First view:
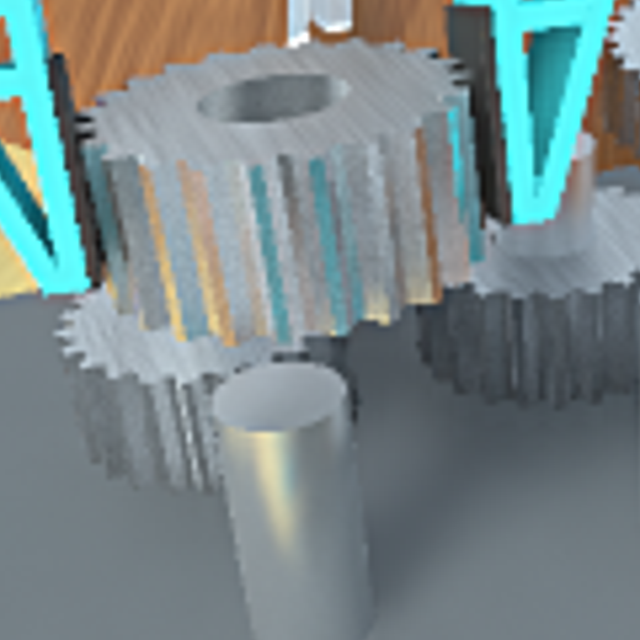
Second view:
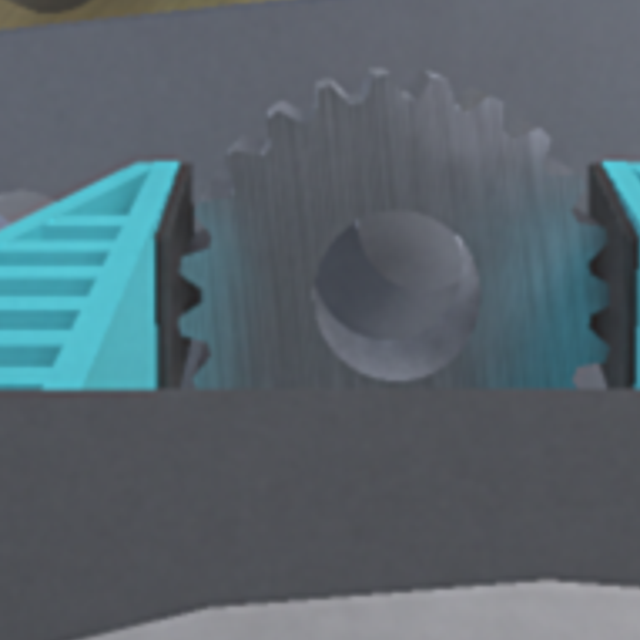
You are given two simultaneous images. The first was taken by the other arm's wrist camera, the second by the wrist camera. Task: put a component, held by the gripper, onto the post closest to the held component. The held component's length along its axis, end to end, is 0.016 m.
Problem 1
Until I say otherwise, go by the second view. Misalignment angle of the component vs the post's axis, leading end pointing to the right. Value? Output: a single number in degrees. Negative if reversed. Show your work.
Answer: Leading end at (387, 264)
10 mm back along its center line: (393, 282)
If it were straight, that would be at (391, 276)
The difference has a component of 1.6 px to the right
At about 11.12 px/mm, that's 1.6 / 11.12 = 0.1 mm
Its tail end leans asin(0.1 / 10) = 1° that way, so its leading end points to the left
Final answer: -1
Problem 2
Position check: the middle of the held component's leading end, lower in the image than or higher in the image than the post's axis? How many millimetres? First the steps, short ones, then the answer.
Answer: Leading end at (387, 264), post at (424, 222)
Gap along the axis ≈ 12.9 mm
Pushed straight on, it lands at (383, 252)
Its miss has a component of 29.9 px toward the bottom of the picture
Scale that way ≈ 9.78 px/mm
Offset = 29.9 / 9.78 = 3.1 mm
Final answer: 3.1 mm lower
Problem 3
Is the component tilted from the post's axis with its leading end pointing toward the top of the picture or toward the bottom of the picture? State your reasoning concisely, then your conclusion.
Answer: Leading end at (387, 264)
10 mm back along its center line: (393, 282)
If it were straight, that would be at (391, 276)
The difference has a component of 6.4 px toward the bottom of the picture
At about 11.42 px/mm, that's 6.4 / 11.42 = 0.6 mm
Its tail end leans asin(0.6 / 10) = 3° that way, so its leading end points toward the top of the picture
Final answer: Up
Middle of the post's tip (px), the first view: (278, 395)
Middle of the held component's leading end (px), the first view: (299, 261)
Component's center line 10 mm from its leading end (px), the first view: (283, 164)
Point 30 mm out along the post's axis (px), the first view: (233, 111)
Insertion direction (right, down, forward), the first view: [0.06, 0.81, 0.58]
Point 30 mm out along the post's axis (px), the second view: (445, 248)
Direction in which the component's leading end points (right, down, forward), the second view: [-0.03, 0.07, 1.00]
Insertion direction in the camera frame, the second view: [-0.01, 0.12, 0.99]
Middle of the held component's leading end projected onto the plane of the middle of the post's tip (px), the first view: (315, 374)
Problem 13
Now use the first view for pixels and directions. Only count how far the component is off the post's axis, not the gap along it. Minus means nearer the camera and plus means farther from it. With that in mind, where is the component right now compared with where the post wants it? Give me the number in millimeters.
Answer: +3.4 mm
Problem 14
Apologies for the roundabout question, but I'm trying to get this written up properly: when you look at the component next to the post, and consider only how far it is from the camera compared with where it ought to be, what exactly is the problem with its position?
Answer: It's too far from the camera
